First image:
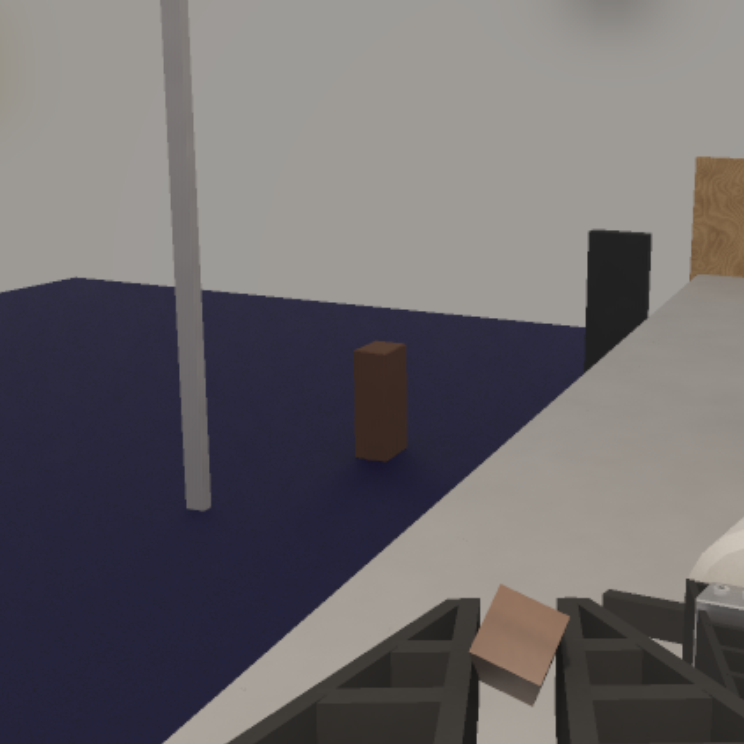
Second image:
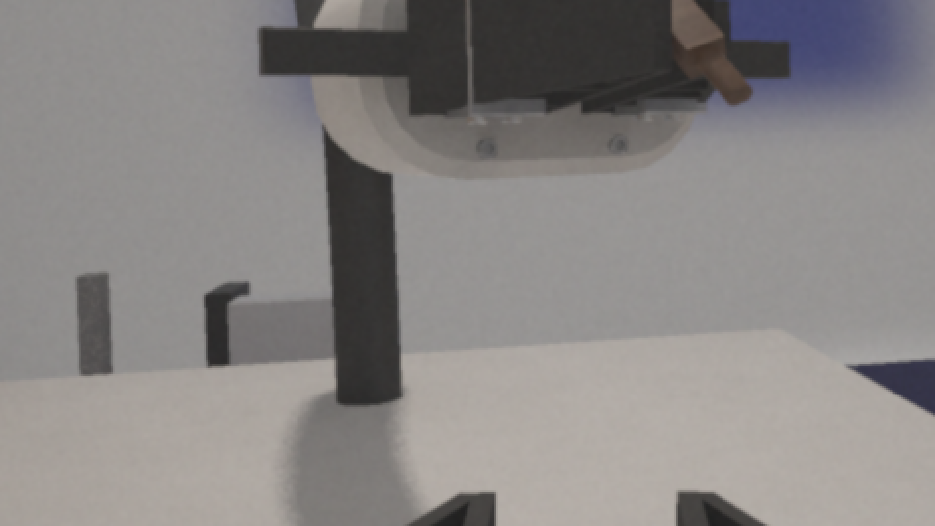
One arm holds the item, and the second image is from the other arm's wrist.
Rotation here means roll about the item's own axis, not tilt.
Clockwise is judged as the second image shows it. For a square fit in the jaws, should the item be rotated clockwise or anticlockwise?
clockwise
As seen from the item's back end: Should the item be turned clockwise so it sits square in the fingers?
no
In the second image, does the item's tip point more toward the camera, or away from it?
toward
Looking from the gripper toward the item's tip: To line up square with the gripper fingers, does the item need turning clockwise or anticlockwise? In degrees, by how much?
25 degrees anticlockwise
